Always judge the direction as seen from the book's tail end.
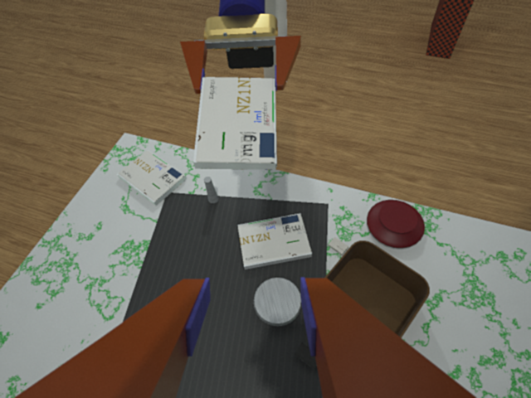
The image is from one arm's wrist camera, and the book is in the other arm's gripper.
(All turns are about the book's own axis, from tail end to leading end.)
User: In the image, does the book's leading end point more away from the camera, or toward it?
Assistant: Toward
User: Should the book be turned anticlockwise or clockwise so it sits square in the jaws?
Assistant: Clockwise
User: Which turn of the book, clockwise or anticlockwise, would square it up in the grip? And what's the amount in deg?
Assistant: Clockwise, 4.7°
